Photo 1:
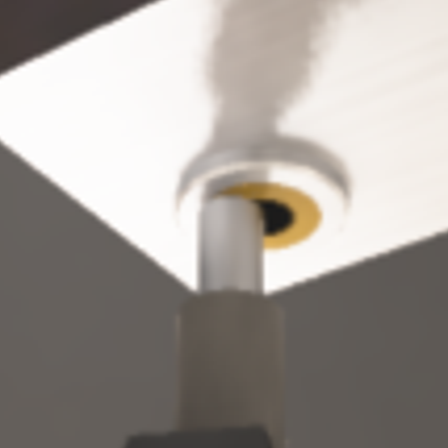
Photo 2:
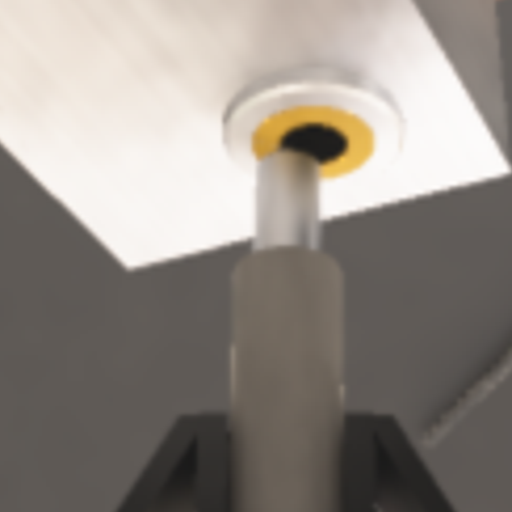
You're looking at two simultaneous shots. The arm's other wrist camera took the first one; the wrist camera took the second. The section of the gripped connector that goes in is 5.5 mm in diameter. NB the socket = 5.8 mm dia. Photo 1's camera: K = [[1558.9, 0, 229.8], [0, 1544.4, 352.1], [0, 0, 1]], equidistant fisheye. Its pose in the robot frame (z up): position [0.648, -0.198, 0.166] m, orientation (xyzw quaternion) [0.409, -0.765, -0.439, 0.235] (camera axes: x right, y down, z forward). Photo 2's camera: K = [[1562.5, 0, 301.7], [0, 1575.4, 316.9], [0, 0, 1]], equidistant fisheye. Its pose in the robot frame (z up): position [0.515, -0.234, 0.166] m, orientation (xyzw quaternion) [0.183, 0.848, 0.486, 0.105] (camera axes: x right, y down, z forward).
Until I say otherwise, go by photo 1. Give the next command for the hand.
Move the gripped connector 3 mm to the right and 2 mm away from the viewer. Then push it straight in.
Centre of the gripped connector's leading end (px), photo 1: (230, 207)
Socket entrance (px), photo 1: (261, 217)
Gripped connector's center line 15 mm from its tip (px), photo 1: (230, 360)
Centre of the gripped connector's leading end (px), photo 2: (288, 162)
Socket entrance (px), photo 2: (313, 144)
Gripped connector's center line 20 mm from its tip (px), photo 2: (287, 375)
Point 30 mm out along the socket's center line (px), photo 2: (315, 479)
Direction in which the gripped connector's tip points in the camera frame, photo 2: [0.00, -0.86, 0.51]
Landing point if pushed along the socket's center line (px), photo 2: (288, 161)
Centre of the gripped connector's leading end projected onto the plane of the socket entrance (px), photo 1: (230, 206)
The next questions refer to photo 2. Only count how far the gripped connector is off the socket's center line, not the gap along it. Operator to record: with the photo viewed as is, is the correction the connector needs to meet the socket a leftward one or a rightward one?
Rightward
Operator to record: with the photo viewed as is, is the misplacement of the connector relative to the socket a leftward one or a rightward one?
Leftward
